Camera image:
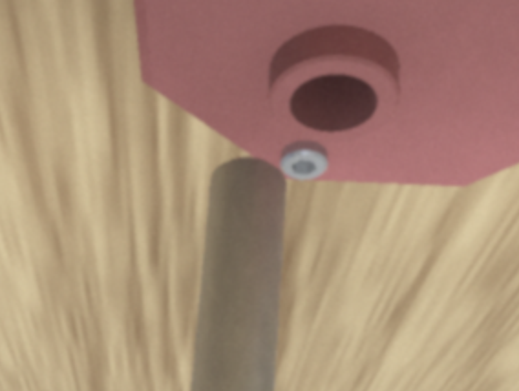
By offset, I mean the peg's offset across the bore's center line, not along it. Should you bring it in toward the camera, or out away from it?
Out away from it
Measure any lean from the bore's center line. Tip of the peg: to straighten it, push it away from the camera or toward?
Toward
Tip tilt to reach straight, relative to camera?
4.1° toward the camera.
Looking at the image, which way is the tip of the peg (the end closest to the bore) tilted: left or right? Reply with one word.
right
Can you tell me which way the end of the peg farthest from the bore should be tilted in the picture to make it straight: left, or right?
Right
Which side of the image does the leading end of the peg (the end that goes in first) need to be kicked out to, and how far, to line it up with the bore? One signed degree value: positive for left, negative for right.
1.5°
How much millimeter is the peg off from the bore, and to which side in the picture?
9.4 mm to the left
